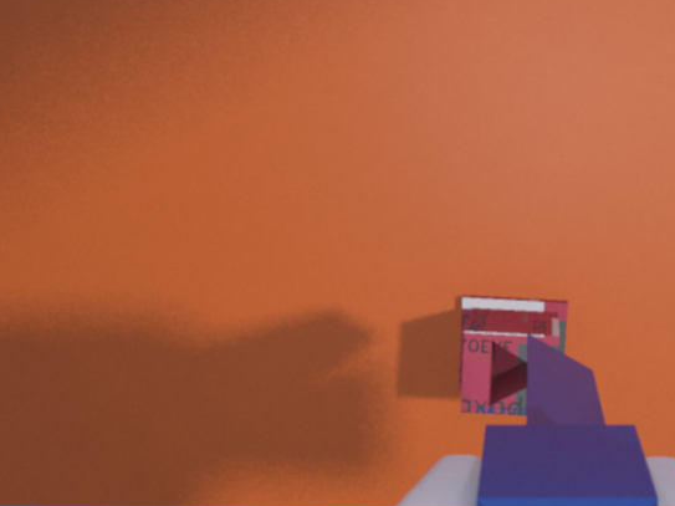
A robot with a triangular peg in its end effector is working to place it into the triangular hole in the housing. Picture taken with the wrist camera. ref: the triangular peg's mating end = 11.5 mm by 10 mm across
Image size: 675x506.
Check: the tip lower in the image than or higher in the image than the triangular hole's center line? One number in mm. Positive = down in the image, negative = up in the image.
-12
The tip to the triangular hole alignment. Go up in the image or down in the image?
down
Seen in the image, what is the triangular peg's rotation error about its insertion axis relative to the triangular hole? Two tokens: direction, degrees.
anticlockwise 3
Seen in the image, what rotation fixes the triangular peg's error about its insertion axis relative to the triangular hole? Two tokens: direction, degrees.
clockwise 3
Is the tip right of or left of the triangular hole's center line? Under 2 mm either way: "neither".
right
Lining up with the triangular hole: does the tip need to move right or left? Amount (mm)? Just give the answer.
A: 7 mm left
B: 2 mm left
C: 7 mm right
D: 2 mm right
A
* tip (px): (549, 370)
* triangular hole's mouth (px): (509, 374)
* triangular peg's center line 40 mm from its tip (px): (556, 463)
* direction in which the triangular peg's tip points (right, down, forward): [-0.04, -0.18, 0.98]
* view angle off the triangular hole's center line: 15 degrees
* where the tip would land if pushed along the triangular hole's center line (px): (547, 312)
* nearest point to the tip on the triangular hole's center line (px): (501, 446)
